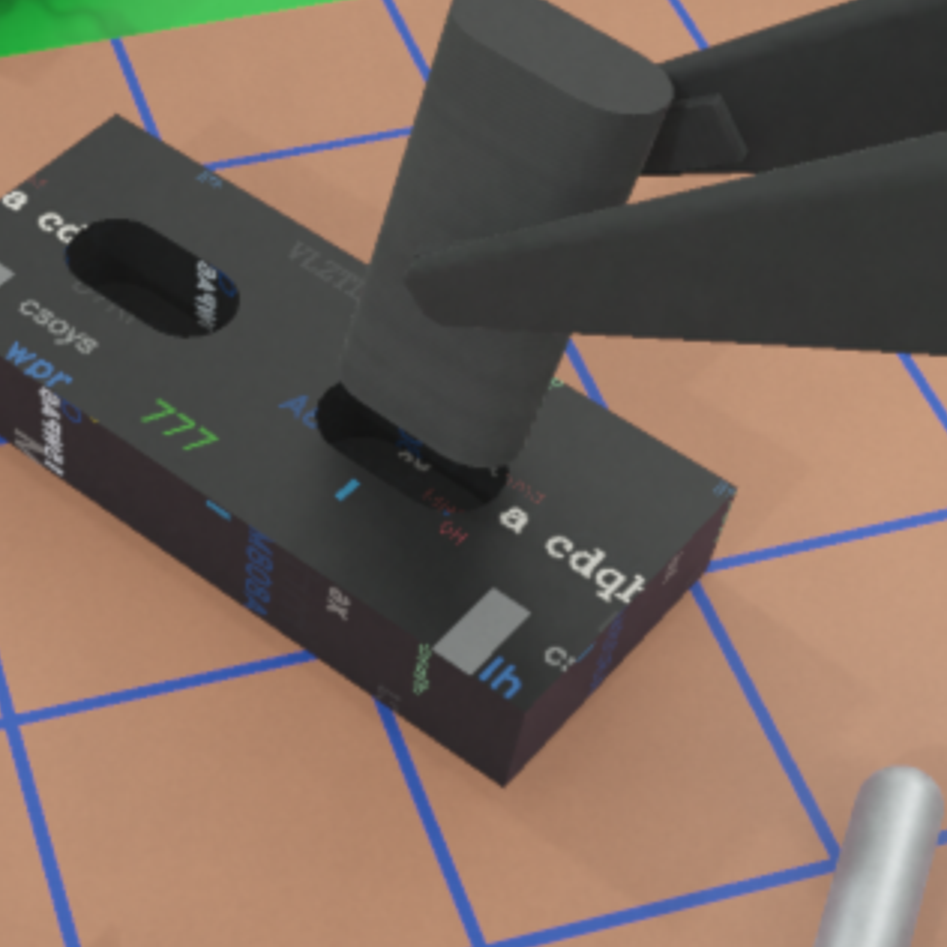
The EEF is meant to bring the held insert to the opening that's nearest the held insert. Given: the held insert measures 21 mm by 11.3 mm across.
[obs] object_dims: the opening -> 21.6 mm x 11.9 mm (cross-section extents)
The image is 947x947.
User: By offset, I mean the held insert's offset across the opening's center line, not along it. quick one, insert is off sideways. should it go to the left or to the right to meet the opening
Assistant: to the left
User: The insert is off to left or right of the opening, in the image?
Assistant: Right
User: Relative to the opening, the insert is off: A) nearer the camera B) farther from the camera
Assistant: B
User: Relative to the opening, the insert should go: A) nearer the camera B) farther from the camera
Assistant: A
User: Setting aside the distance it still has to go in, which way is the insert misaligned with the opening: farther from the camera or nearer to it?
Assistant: Farther
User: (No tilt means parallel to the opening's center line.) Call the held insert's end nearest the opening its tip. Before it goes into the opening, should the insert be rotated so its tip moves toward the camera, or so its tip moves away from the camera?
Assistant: It should be rotated so its tip moves away from the camera.
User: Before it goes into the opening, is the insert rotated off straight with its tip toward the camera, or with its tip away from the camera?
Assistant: It's rotated with its tip toward the camera.
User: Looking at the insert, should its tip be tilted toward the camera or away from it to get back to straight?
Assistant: away
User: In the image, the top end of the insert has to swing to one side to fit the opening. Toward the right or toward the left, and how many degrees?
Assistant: Toward the left, 8°
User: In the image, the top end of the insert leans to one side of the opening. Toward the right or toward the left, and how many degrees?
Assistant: Toward the right, 8°
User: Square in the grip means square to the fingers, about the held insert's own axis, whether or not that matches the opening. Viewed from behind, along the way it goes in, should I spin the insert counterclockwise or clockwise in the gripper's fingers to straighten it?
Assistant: counterclockwise
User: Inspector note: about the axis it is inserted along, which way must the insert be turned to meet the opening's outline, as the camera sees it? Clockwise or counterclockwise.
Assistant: clockwise
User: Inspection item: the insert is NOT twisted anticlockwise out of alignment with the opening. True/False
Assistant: False
